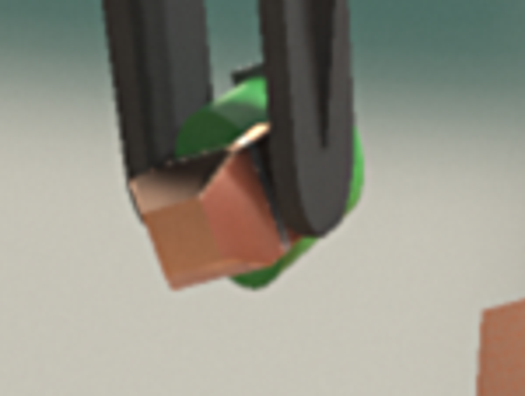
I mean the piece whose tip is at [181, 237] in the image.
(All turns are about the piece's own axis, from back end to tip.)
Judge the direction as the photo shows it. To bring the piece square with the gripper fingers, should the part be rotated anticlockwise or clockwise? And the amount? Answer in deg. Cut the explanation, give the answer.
Clockwise, 15 deg

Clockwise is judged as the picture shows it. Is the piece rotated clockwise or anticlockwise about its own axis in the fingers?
Anticlockwise

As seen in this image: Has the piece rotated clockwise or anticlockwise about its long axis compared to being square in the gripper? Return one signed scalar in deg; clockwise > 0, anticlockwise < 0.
-15

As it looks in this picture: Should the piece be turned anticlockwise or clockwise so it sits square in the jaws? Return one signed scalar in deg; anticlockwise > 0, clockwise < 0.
-15
